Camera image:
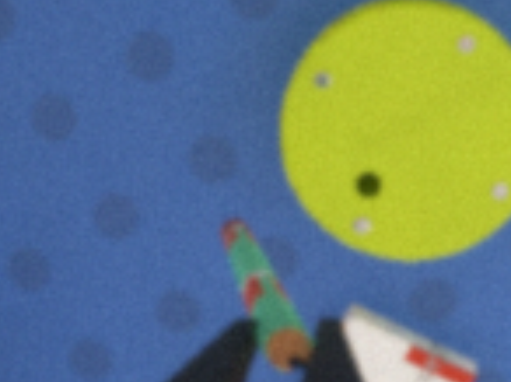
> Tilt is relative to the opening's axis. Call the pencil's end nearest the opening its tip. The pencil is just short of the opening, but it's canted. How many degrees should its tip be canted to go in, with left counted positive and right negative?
-9°
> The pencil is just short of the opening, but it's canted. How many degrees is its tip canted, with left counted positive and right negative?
+9°
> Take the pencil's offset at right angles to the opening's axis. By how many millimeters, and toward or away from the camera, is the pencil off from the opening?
13 mm away from the camera.
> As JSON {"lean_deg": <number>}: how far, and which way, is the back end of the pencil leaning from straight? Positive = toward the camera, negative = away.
{"lean_deg": 13}
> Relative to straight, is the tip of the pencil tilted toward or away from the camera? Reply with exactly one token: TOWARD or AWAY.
AWAY
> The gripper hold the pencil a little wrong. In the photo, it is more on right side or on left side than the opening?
Left side
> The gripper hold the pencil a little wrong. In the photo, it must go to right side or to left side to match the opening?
Right side
